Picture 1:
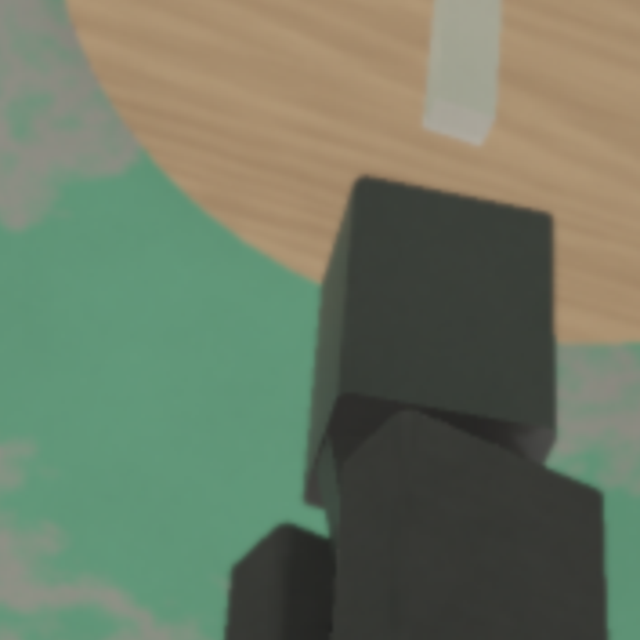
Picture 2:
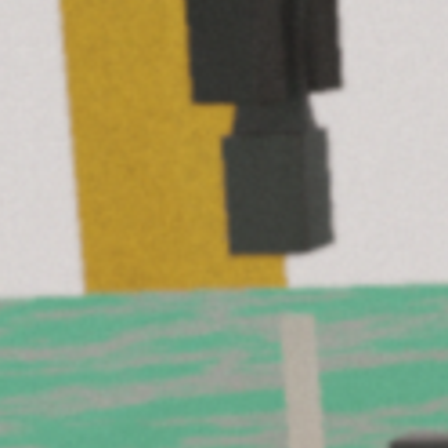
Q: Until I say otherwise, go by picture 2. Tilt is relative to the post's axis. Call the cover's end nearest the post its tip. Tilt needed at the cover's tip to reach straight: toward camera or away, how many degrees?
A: Toward, 3°

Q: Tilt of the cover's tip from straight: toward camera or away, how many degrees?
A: Away, 3°

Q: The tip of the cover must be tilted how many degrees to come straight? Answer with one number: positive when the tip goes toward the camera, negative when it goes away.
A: +3°

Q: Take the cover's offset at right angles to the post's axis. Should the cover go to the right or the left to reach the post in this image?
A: The right

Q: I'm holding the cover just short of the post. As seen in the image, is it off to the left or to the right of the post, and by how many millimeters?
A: To the left, 1.8 mm

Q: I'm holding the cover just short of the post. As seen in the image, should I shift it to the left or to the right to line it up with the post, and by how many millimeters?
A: To the right, 1.8 mm

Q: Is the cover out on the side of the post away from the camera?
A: No

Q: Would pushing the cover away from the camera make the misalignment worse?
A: No
